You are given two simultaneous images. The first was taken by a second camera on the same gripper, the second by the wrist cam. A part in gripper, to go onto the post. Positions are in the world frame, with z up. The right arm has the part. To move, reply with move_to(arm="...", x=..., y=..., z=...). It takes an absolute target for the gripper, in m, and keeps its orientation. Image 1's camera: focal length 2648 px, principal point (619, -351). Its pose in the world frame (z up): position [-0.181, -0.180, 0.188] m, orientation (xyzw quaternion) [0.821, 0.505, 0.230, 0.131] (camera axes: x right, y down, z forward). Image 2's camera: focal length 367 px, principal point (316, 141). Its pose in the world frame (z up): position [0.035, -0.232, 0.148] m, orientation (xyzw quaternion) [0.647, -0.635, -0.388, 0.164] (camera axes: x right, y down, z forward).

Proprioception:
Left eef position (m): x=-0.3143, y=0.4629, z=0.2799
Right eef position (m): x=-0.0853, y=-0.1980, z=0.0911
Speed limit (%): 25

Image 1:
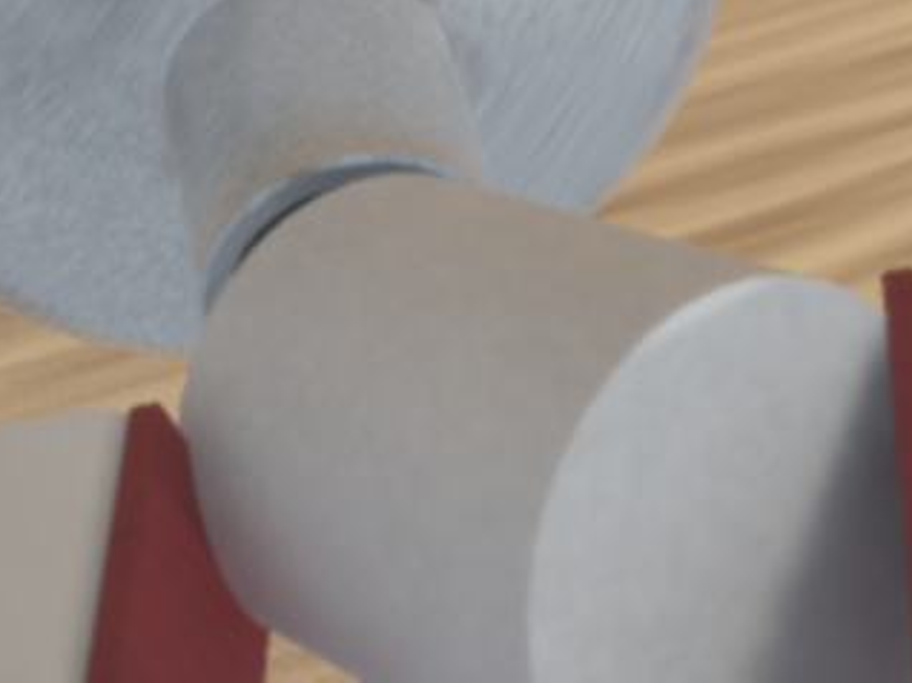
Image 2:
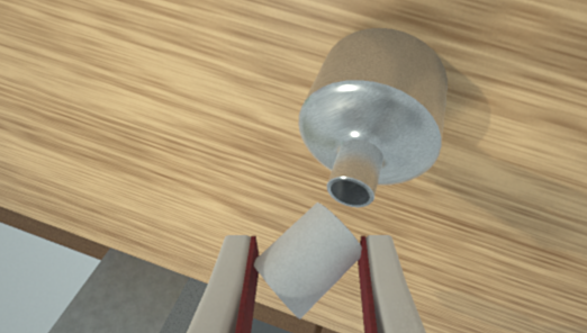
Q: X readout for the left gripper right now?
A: -0.3143
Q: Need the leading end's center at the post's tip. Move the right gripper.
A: move_to(arm="right", x=-0.0820, y=-0.1986, z=0.0777)
